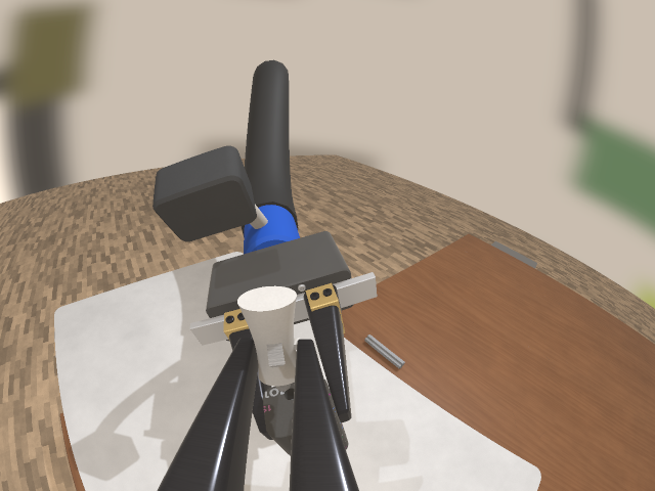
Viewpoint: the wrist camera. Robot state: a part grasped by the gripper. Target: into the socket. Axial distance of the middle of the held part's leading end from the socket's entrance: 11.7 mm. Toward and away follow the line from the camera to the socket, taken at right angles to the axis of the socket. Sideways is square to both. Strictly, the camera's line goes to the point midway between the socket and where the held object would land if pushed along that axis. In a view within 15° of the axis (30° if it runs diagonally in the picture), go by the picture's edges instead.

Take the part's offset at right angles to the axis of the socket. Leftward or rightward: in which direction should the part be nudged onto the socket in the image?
Rightward
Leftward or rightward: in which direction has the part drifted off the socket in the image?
Leftward
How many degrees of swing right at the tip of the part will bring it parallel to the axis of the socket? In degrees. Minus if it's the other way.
+9
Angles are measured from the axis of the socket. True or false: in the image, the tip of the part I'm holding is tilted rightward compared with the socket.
False
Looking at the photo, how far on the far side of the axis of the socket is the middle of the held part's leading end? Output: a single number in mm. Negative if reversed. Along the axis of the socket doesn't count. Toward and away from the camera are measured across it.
-2
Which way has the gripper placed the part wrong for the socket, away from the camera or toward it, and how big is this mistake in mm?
Toward the camera, 2 mm.
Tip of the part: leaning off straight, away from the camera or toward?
Away
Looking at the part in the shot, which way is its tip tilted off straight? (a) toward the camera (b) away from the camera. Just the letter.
b
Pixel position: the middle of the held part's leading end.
[283, 385]
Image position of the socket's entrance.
[290, 394]
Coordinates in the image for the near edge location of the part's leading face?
[286, 390]
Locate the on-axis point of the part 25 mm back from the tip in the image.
[276, 351]
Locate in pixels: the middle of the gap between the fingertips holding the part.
[277, 348]
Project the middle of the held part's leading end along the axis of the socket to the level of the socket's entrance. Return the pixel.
[290, 397]
